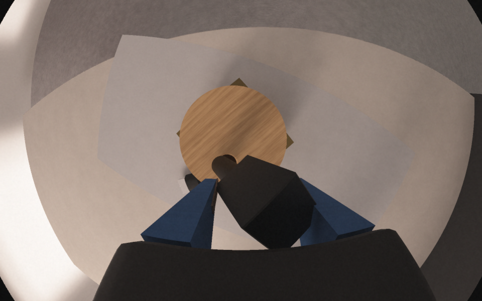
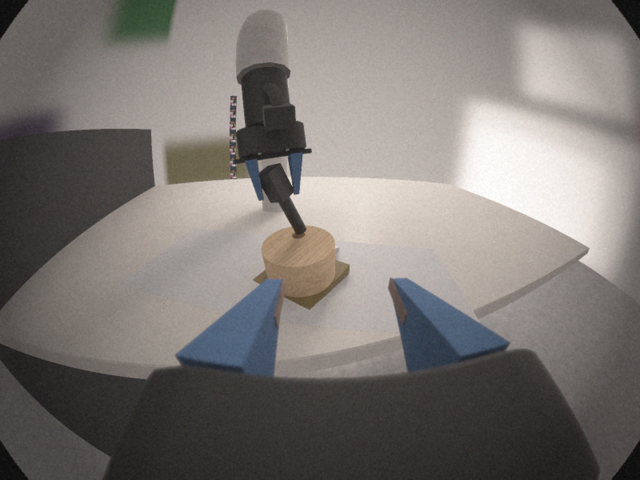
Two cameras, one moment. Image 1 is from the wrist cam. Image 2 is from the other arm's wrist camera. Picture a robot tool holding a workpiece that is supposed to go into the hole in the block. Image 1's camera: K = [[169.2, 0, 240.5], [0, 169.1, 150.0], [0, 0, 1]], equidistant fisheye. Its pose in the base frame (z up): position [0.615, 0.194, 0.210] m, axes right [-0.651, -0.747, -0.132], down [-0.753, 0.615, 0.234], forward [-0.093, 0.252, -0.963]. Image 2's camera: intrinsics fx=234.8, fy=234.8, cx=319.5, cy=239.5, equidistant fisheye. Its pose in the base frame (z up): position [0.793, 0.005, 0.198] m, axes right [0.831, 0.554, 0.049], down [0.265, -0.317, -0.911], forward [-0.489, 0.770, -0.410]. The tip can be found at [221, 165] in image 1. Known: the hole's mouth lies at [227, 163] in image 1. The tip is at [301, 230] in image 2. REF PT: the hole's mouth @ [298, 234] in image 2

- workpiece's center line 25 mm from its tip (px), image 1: [228, 171]
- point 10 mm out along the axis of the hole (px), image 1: [226, 166]
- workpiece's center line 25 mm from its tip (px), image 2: [293, 217]
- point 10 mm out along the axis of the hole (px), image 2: [297, 228]
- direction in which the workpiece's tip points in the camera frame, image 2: [0.37, 0.73, 0.58]
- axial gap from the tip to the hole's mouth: 6.0 mm
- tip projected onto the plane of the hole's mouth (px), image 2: [301, 234]
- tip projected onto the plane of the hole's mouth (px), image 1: [221, 164]

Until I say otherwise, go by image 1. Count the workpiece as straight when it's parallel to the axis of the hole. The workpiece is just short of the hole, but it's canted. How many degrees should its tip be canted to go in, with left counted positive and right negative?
-20°

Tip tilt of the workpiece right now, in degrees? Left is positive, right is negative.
+20°

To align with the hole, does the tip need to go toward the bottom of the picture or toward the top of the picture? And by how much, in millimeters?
up, 0.1 mm

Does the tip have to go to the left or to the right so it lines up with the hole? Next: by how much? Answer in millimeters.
right, 5.0 mm

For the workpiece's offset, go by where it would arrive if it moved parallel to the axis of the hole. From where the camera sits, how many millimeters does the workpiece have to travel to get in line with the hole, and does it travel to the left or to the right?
5.0 mm, to the right

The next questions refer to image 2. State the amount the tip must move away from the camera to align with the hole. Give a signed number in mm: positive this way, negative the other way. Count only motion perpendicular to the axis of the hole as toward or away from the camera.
-0.8

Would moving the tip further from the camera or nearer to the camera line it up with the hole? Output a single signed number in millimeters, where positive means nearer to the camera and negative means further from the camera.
0.8
